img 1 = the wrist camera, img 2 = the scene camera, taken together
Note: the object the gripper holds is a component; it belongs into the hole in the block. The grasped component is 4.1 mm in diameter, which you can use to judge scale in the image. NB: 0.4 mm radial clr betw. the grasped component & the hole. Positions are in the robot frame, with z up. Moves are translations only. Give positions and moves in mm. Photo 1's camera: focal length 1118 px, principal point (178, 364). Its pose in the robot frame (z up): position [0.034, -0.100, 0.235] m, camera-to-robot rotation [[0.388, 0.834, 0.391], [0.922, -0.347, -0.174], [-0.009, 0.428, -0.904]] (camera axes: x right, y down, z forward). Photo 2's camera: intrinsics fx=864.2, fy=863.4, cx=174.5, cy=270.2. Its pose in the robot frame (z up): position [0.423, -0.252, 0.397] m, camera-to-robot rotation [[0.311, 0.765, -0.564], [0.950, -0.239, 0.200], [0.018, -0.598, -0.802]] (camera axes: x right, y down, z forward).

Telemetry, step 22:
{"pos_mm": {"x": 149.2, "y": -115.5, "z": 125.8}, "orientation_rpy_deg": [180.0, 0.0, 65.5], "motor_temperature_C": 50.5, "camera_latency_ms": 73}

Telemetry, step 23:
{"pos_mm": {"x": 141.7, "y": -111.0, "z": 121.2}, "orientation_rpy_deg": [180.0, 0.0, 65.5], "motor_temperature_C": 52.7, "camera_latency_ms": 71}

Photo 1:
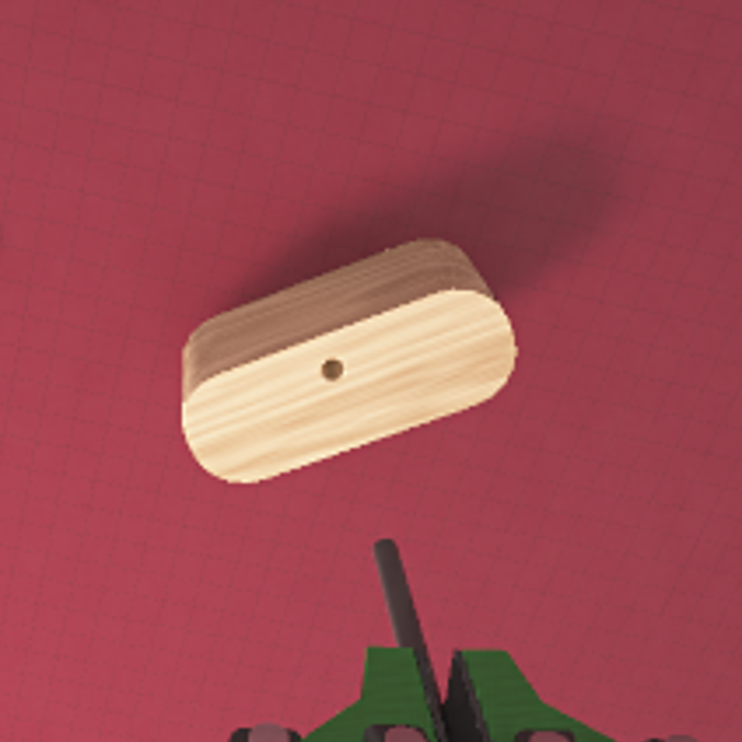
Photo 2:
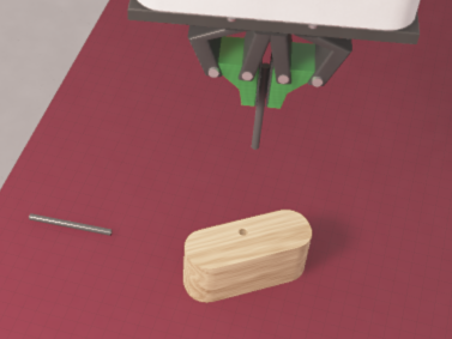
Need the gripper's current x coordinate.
141.7 mm
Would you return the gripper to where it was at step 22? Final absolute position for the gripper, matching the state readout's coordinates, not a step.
{"x": 149.2, "y": -115.5, "z": 125.8}
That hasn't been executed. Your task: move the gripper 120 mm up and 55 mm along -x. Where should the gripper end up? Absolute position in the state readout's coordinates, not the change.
{"x": 86.7, "y": -111.0, "z": 241.2}
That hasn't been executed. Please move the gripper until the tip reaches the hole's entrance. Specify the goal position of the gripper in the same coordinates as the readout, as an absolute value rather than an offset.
{"x": 141.9, "y": -111.7, "z": 54.0}
